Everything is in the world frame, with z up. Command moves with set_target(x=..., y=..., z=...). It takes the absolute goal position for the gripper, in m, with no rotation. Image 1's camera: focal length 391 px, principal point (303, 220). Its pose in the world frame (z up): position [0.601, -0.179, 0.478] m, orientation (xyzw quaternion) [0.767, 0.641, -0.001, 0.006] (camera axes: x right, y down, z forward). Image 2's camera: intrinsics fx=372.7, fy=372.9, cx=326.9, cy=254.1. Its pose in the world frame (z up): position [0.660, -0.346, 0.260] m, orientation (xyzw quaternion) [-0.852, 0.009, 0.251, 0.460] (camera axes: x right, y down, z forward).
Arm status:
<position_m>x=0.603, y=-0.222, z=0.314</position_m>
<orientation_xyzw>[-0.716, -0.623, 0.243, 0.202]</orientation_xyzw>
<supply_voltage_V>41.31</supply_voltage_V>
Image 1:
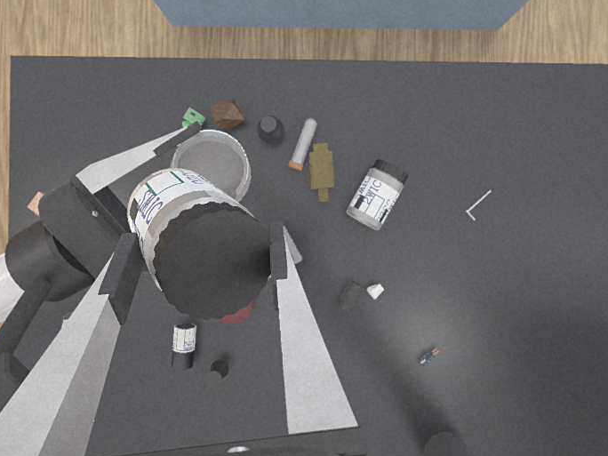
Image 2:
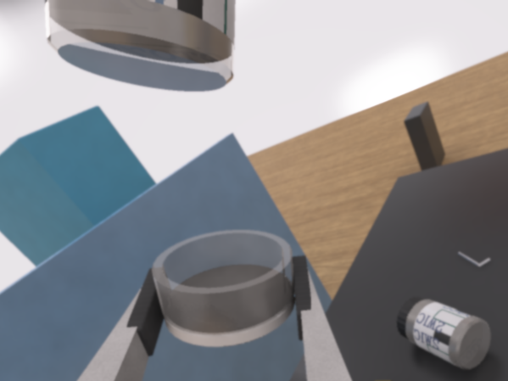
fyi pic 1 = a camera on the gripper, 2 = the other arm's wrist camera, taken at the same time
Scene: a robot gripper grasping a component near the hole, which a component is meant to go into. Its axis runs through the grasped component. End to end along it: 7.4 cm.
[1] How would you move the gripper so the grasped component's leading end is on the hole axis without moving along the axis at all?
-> set_target(x=0.605, y=-0.204, z=0.310)
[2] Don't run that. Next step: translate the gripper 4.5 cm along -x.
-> set_target(x=0.558, y=-0.222, z=0.314)
